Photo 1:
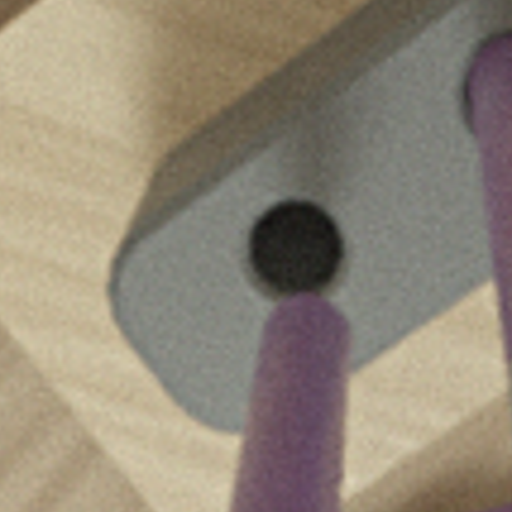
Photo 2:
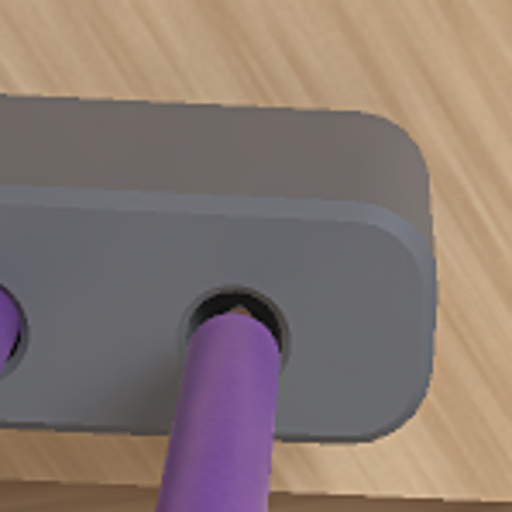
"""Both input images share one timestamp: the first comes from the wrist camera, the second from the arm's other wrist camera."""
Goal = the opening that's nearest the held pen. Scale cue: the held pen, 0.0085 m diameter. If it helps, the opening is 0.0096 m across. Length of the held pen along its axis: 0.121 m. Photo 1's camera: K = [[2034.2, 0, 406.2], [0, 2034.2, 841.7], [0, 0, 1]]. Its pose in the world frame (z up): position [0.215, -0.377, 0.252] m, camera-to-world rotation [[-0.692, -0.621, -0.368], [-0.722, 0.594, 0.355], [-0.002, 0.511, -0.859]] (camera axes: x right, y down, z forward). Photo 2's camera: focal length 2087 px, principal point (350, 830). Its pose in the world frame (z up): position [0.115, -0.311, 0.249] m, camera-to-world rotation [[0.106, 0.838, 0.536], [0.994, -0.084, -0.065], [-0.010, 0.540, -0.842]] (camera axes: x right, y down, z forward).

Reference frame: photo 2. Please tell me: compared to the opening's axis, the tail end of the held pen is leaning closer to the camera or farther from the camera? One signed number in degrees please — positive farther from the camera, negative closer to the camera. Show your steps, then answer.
Leading end at (240, 308)
30 mm back along its center line: (224, 421)
If it were straight, that would be at (221, 426)
The difference has a component of 5.7 px closer to the camera
At about 11.16 px/mm, that's 5.7 / 11.16 = 0.5 mm
Its tail end leans asin(0.5 / 30) = 1° that way, so its leading end points farther from the camera
Answer: -1
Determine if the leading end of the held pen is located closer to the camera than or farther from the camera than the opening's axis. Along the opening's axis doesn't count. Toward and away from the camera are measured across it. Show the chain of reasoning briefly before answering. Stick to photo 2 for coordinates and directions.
Photo 2: leading end at (240, 308), opening at (233, 341)
Photo 1: leading end at (313, 293), opening at (295, 250)
Let g be the gap along the axis, d the offset away from photo 2's camera, and s the offset to the right in photo 2
s ≈ 0.1 mm
In photo 2 it looks -3.2 mm out along the axis: 0.34 g + 0.94 d = -3.2
In photo 1 it looks 3.6 mm out along the axis: 0.26 g - 0.75 d + 0.61 s = 3.6
Solving: g = 1.9 mm, d = -4.1 mm
Answer: Closer
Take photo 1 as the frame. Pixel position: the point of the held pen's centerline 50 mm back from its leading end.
(288, 485)
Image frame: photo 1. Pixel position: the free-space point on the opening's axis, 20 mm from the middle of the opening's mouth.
(284, 308)
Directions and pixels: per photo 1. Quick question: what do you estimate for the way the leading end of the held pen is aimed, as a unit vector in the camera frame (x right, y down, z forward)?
[0.00, -0.53, 0.85]
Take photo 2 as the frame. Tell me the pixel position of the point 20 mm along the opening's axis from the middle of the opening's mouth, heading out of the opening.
(221, 418)
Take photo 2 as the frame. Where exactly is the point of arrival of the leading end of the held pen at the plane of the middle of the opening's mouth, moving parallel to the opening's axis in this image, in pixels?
(241, 302)
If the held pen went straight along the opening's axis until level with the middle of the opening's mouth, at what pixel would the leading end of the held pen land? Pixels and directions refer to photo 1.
(314, 288)
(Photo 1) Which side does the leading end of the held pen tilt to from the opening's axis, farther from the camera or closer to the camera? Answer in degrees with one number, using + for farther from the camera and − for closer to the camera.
-1
